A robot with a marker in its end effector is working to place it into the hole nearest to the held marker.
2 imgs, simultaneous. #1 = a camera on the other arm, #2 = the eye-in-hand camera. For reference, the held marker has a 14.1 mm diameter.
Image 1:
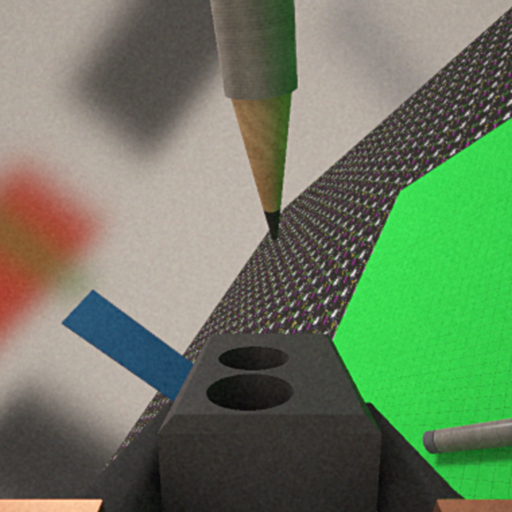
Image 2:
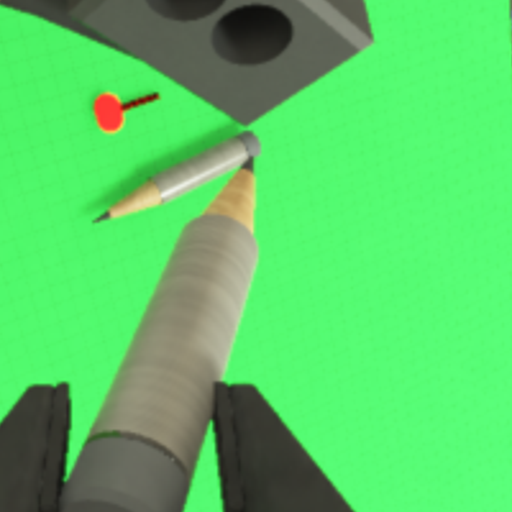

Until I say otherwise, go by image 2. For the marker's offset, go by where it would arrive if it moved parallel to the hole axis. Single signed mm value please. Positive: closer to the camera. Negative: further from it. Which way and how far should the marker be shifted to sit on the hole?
4.9
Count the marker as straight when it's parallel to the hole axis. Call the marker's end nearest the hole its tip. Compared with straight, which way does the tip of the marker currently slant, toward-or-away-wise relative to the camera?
Away from the camera
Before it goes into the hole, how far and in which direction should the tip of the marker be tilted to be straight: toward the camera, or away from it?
26° toward the camera
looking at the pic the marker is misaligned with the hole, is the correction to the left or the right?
to the right
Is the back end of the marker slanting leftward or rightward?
It slants leftward.
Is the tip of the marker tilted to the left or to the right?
The tip is tilted to the right.
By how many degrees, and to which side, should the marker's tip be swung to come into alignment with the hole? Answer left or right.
12 degrees, left
